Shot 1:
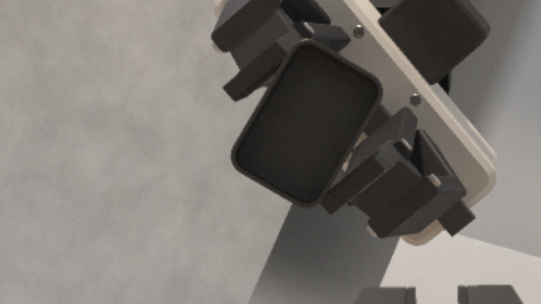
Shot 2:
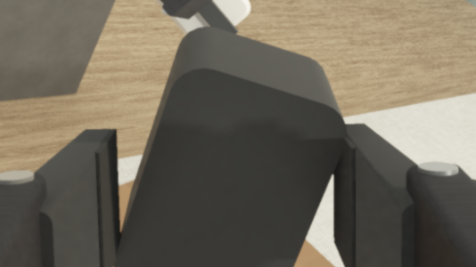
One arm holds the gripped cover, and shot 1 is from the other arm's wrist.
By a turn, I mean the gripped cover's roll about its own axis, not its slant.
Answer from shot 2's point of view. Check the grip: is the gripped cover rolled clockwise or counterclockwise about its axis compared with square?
clockwise
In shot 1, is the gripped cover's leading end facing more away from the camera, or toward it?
toward
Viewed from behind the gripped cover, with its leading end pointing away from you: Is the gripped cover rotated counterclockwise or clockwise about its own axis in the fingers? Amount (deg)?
clockwise, 20°
